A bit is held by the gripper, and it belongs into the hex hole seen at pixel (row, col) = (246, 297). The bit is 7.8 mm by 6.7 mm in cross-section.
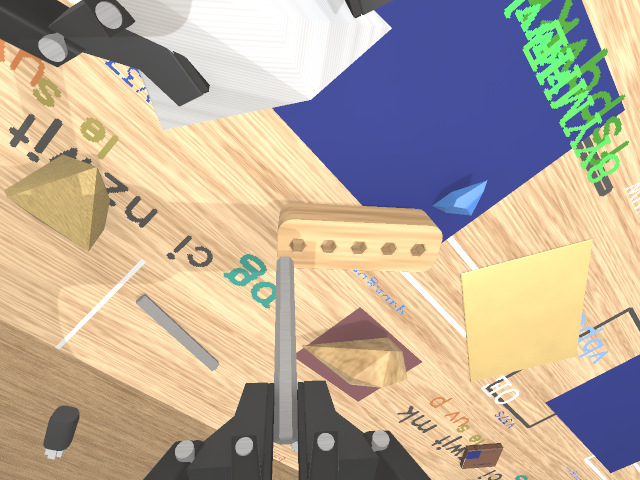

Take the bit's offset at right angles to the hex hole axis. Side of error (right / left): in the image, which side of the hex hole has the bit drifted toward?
Left

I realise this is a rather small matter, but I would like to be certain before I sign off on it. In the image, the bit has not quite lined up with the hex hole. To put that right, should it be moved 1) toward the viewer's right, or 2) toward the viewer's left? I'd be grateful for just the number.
1

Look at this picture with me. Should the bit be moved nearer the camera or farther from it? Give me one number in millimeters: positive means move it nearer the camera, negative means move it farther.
-3.4 mm

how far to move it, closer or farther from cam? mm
farther, 3.4 mm

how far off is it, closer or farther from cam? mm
closer, 3.4 mm

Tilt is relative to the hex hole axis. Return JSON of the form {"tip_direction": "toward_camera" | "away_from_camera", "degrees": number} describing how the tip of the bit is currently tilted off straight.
{"tip_direction": "toward_camera", "degrees": 17}

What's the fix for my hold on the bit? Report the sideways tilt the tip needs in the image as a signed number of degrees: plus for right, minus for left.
2°

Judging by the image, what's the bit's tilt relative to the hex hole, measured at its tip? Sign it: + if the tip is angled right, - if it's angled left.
-2°

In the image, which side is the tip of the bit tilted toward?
Left
